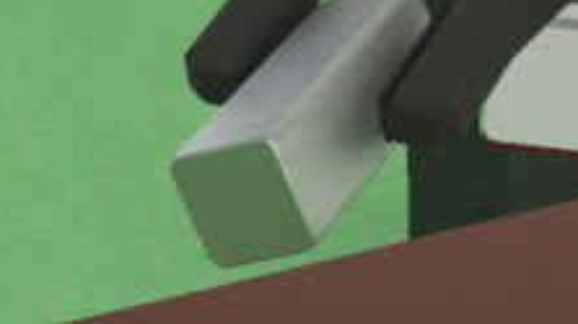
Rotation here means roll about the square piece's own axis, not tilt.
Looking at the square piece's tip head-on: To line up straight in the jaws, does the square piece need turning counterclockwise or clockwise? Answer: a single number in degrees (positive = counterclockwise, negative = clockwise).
-23
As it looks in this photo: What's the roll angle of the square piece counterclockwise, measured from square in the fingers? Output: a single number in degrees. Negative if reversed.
23
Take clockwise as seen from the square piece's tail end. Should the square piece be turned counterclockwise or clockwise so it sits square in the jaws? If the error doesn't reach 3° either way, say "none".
counterclockwise
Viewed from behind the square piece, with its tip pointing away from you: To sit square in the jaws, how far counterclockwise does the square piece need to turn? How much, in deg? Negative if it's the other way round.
23
